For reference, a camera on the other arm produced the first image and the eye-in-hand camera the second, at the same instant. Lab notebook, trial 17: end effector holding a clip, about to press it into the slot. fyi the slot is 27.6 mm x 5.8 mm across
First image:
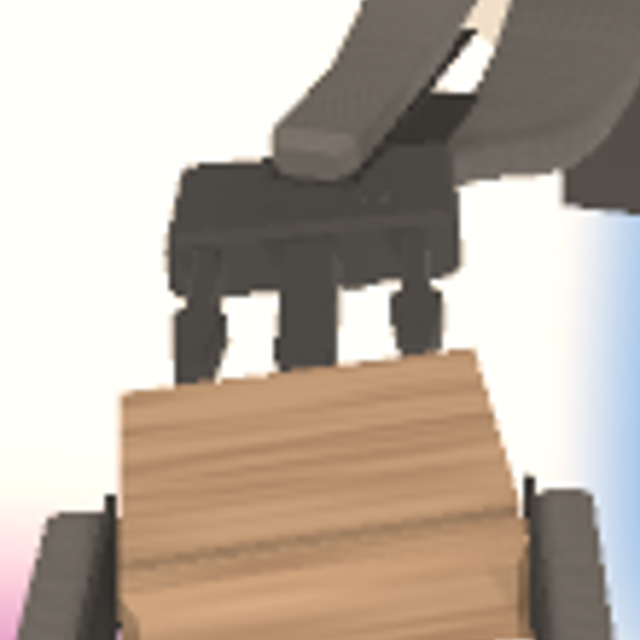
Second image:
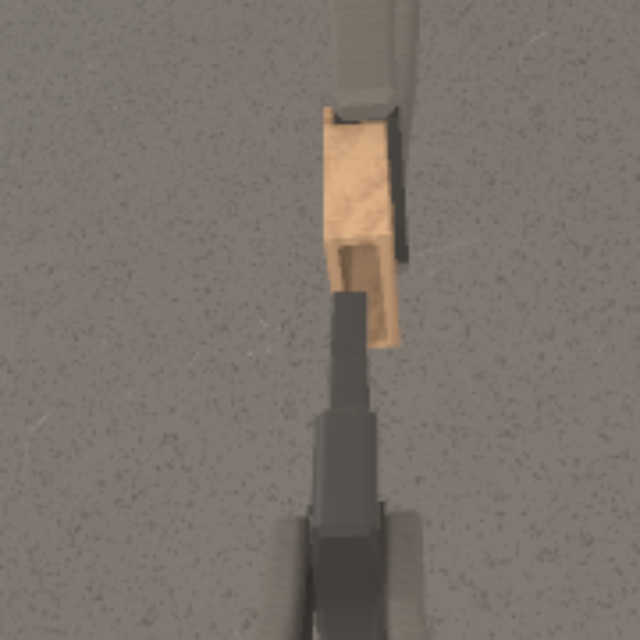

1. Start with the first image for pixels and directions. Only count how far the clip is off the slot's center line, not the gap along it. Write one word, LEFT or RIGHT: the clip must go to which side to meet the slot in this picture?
LEFT
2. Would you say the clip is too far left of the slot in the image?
No
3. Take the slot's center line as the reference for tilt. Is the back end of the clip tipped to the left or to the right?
right
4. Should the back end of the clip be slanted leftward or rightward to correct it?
It should be slanted leftward.
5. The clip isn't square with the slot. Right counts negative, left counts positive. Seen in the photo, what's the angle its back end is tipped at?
-8°
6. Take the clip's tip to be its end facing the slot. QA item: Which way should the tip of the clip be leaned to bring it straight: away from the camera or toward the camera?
The tip should be leaned 2° away from the camera.
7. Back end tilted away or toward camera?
away
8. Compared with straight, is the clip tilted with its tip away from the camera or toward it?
It's tilted with its tip toward the camera.
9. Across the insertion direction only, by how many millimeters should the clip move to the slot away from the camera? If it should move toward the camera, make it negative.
-2 mm
